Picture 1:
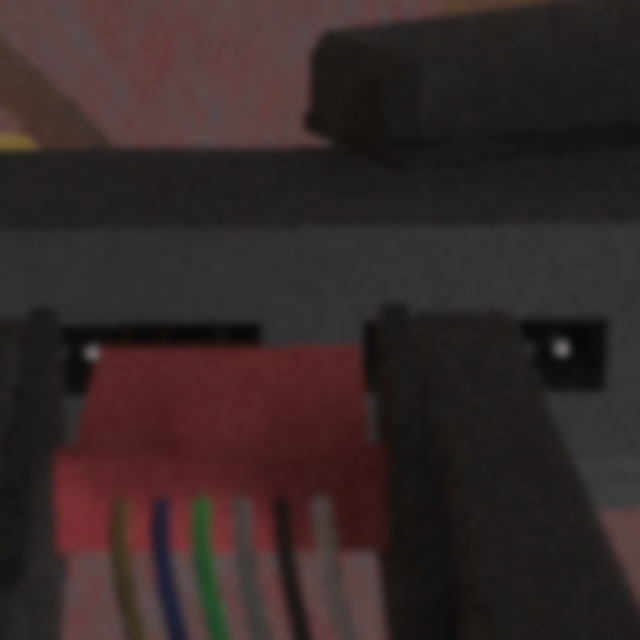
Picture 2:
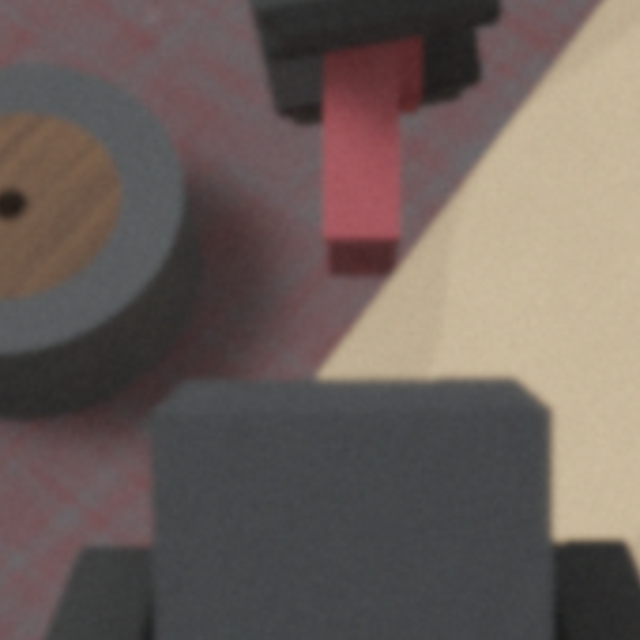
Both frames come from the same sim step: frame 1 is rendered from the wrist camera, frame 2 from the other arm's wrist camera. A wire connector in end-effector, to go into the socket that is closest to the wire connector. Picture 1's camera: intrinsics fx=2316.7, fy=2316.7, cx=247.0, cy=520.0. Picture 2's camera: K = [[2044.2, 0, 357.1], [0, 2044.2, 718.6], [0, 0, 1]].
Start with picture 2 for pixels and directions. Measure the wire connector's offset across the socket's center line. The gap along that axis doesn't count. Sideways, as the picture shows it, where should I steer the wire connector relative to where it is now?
Further left
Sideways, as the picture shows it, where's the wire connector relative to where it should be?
Too far right
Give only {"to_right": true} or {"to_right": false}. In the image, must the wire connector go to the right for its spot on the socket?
{"to_right": false}
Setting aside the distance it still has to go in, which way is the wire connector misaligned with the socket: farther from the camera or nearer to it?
Nearer
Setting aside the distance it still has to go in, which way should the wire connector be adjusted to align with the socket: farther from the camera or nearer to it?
Farther
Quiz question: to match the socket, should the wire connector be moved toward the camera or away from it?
Away from it
